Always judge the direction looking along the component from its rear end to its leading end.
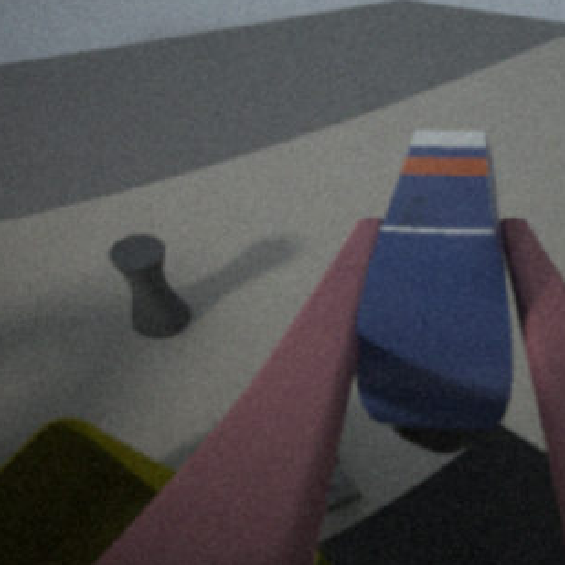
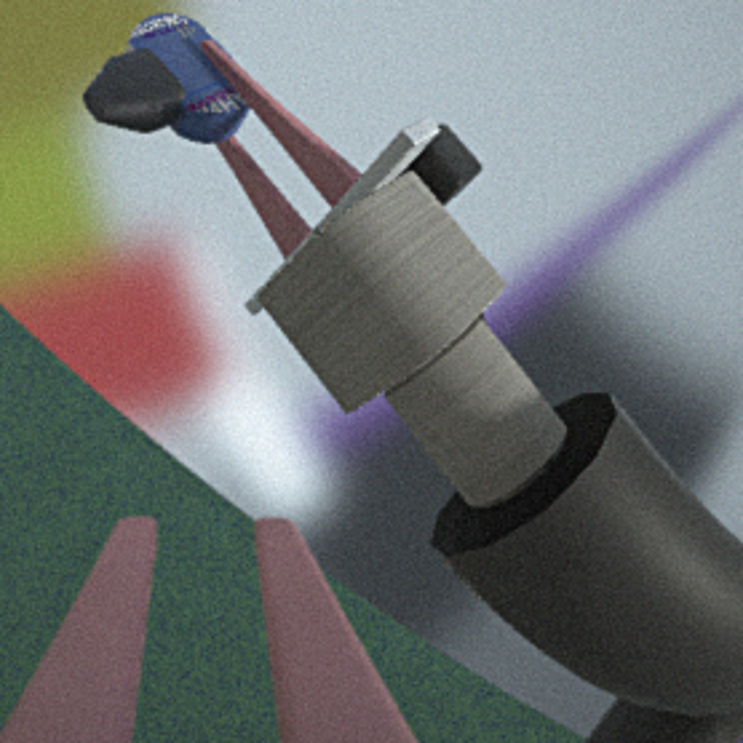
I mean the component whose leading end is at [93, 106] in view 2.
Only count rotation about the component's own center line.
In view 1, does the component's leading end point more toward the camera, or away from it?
away
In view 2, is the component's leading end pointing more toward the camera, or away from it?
toward
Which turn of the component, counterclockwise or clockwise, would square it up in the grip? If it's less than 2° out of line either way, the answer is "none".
counterclockwise
